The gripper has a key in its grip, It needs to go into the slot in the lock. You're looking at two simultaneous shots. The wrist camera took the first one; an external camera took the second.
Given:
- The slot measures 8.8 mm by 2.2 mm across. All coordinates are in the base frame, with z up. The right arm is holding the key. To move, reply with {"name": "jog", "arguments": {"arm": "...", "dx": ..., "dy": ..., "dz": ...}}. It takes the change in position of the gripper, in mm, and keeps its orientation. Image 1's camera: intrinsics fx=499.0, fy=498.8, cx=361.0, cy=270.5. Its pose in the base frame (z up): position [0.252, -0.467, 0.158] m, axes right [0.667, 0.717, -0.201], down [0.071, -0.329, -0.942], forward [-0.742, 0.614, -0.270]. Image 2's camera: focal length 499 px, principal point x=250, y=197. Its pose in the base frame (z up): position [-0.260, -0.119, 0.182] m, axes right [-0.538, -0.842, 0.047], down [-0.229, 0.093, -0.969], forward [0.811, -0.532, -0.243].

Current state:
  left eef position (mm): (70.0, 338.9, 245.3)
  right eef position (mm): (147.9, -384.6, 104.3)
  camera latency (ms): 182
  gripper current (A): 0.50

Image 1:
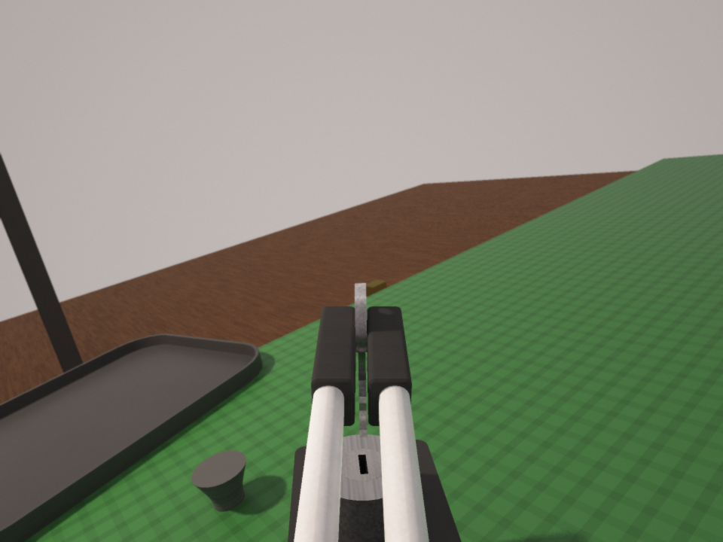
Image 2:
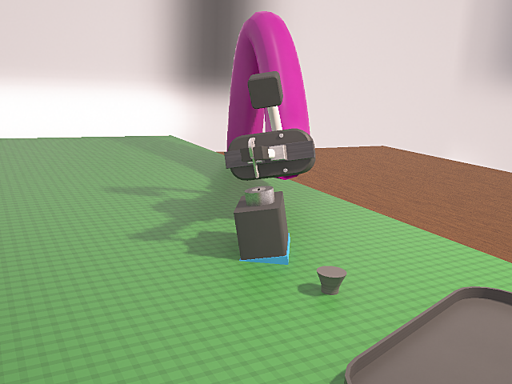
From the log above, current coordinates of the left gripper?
(70.0, 338.9, 245.3)

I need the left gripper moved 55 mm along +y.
{"name": "jog", "arguments": {"arm": "left", "dx": 0.0, "dy": 55.0, "dz": 0.0}}
